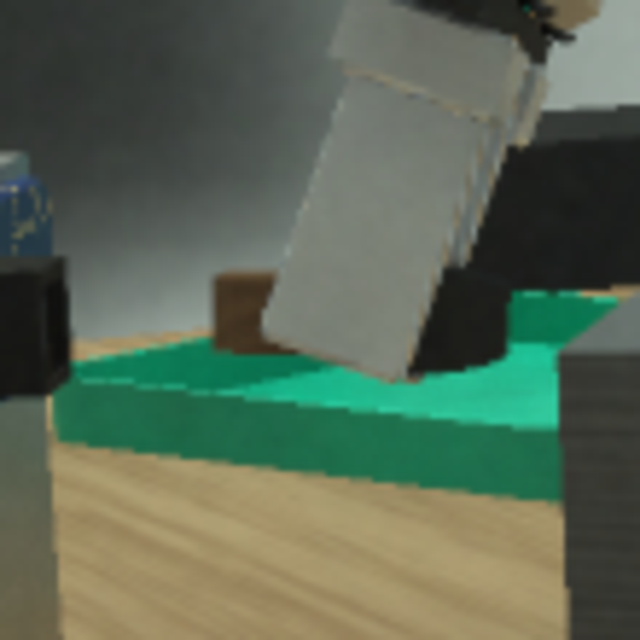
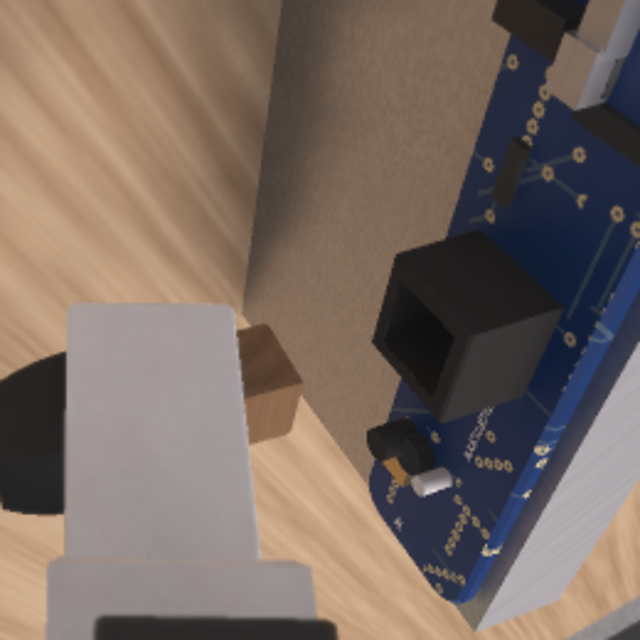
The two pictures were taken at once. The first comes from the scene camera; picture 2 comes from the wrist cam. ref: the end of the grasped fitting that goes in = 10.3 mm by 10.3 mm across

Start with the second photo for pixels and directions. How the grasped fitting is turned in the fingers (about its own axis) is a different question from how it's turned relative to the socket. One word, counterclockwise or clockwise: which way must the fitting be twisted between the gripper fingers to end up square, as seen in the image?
clockwise

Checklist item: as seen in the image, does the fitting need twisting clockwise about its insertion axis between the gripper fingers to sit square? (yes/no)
Yes

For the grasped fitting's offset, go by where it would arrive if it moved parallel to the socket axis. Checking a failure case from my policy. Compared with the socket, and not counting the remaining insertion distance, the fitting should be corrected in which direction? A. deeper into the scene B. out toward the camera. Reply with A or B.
A

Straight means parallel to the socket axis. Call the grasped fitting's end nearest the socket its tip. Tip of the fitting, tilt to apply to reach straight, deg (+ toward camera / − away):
-2°

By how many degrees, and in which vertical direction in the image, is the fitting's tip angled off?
2° down

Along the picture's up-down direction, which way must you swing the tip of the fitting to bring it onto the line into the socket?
Upward

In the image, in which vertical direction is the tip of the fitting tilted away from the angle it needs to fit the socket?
Down
